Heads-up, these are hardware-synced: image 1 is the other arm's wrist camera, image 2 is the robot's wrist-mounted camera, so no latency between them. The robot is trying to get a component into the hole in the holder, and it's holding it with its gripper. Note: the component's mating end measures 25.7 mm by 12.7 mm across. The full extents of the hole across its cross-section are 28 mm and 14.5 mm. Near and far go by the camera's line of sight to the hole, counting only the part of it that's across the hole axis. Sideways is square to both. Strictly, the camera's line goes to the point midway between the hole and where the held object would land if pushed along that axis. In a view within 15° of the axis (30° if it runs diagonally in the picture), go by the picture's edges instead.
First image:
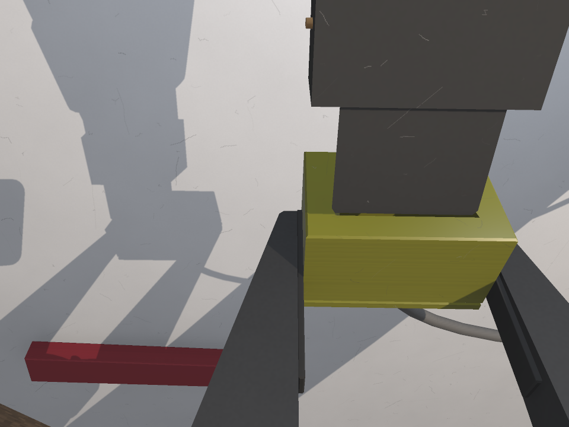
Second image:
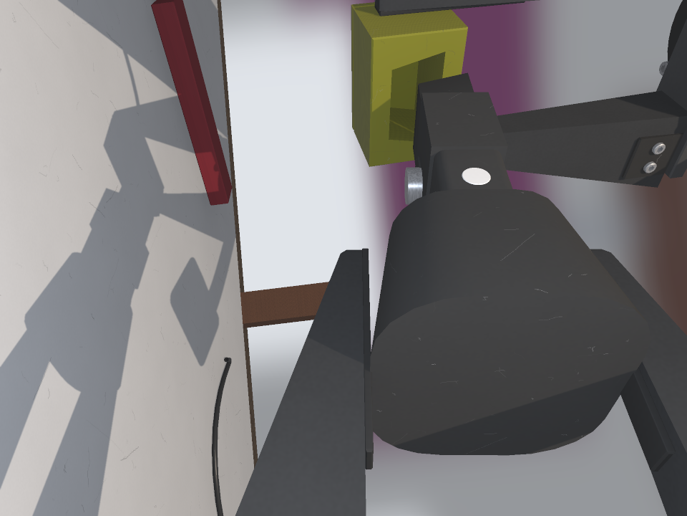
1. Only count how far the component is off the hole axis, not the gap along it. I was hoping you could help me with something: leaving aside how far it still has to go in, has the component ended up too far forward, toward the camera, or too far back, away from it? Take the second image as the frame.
back
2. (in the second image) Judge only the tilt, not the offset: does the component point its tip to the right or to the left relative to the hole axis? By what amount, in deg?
11° right
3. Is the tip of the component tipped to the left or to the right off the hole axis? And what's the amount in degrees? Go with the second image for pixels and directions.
11° right
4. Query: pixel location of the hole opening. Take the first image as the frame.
[400, 190]
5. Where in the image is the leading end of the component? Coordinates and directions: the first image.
[396, 196]
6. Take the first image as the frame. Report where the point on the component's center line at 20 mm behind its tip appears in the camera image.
[414, 92]
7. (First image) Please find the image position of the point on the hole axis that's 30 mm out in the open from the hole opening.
[437, 49]
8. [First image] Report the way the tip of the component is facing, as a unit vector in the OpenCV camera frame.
[-0.01, 0.84, 0.54]
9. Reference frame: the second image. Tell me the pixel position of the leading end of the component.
[437, 114]
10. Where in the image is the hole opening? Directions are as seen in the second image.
[415, 103]
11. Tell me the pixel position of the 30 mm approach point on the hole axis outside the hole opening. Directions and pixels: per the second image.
[453, 164]
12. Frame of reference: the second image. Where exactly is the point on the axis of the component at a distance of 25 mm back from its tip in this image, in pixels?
[448, 167]
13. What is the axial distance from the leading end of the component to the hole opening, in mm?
3.7
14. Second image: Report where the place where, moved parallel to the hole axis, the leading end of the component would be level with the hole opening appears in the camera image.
[433, 108]
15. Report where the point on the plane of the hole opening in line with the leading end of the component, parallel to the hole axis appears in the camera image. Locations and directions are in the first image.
[393, 210]
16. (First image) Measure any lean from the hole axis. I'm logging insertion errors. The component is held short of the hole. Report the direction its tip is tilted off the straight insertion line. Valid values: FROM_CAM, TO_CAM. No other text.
TO_CAM
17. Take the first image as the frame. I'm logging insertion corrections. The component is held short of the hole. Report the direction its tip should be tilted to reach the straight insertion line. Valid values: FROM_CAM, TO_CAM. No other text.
FROM_CAM
